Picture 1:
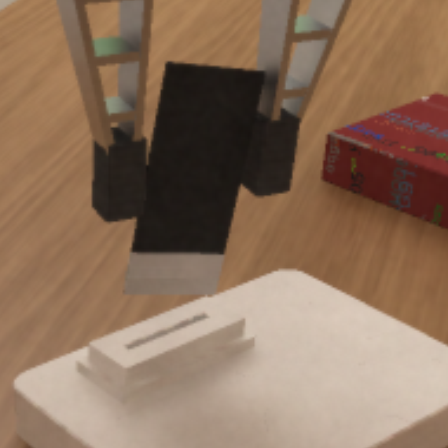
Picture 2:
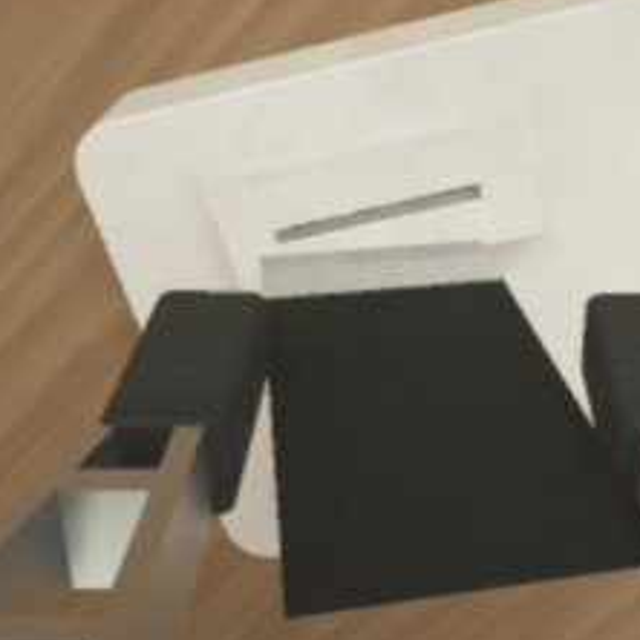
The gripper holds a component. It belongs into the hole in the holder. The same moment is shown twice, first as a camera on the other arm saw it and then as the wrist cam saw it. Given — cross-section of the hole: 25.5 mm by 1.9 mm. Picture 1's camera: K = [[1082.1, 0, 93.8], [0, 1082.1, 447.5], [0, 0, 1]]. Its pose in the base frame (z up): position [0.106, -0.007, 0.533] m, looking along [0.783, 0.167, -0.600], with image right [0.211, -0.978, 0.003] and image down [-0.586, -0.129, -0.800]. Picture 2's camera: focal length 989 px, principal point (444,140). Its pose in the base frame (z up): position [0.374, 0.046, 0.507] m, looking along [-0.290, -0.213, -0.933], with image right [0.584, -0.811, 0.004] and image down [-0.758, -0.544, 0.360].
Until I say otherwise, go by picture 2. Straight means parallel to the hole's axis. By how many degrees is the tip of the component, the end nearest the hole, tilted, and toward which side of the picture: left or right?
11° to the left
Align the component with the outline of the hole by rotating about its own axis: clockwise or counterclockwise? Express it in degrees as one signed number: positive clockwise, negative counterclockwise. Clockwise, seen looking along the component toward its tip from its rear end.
-15
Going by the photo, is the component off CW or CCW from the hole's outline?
It's off 15° CW.
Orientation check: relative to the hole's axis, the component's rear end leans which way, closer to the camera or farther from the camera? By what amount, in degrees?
5° closer
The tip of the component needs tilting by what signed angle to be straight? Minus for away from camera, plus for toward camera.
+5°
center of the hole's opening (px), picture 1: (168,330)
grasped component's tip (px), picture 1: (169,293)
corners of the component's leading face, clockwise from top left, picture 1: (123,293), (213,292), (214,294), (124,294)
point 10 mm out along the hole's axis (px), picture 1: (170,293)
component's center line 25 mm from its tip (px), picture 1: (191,189)
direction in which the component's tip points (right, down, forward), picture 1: [-0.16, 0.86, 0.48]
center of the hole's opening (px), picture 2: (376,215)
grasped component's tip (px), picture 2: (372,251)
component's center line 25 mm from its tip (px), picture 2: (411,366)
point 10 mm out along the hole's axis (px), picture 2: (371,255)
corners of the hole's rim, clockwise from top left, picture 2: (272,232), (479,184), (482,199), (276,246)
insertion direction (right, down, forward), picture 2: [0.00, -0.36, 0.93]
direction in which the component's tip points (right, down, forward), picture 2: [-0.20, -0.30, 0.93]
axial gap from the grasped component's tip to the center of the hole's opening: 9.7 mm
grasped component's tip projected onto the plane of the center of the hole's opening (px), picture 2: (377,213)
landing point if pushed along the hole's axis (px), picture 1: (168,329)
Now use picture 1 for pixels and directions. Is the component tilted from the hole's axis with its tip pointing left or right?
left
